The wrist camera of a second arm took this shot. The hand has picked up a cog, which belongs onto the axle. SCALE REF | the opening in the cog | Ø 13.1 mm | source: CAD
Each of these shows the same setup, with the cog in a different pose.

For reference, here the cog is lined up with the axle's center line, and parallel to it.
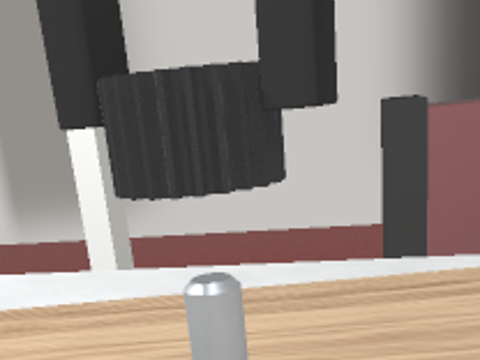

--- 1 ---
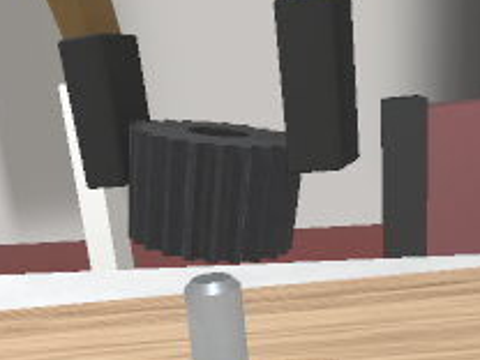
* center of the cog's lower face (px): [210, 237]
